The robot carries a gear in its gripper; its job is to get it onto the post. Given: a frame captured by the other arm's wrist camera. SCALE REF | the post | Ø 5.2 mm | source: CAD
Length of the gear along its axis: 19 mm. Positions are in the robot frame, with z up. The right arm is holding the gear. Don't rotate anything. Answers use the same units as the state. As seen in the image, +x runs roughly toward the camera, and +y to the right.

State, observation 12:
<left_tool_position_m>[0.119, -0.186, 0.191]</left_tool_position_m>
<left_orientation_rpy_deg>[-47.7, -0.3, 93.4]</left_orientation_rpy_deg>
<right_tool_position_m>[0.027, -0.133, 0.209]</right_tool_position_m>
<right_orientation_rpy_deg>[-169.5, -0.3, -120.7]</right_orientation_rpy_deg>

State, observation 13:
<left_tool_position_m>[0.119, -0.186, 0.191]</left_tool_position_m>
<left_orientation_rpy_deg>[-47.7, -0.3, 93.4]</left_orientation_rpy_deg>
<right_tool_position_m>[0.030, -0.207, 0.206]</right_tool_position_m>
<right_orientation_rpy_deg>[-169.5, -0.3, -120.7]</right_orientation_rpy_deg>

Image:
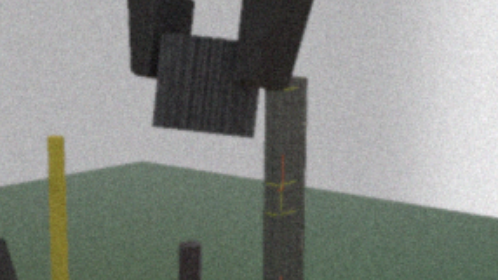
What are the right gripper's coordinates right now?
[0.030, -0.207, 0.206]
